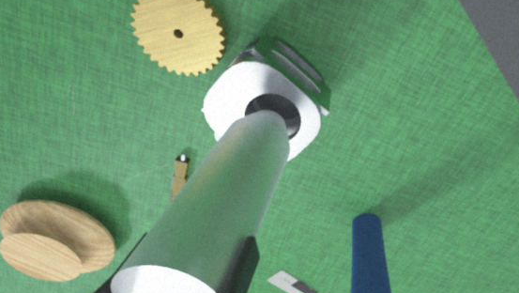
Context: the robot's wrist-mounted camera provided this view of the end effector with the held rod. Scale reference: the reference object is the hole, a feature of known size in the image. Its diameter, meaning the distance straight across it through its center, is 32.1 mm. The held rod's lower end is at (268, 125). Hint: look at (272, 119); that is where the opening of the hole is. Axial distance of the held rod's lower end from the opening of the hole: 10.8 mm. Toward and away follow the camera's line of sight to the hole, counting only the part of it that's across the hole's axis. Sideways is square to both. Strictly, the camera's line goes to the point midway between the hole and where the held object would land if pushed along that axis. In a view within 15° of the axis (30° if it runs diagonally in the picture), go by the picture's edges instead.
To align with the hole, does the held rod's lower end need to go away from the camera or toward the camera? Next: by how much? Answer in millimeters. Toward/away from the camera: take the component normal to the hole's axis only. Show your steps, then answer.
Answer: Leading end at (268, 125), hole at (272, 119)
Gap along the axis ≈ 10.8 mm
Pushed straight in, it lands at (272, 116)
Its miss has a component of 3.1 px toward the camera
Scale that way ≈ 1.54 px/mm
Offset = 3.1 / 1.54 = 2.0 mm
So: 2.0 mm away
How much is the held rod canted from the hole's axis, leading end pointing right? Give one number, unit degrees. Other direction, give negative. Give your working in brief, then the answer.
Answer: Leading end at (268, 125)
50 mm back along its center line: (235, 185)
If it were straight, that would be at (245, 185)
The difference has a component of 9.8 px left
At about 2.53 px/mm, that's 9.8 / 2.53 = 3.9 mm
Its tail end leans asin(3.9 / 50) = 4° that way, so its leading end points right
So: 4
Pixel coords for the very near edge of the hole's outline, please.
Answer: (282, 95)
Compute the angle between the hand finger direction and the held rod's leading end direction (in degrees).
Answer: 0
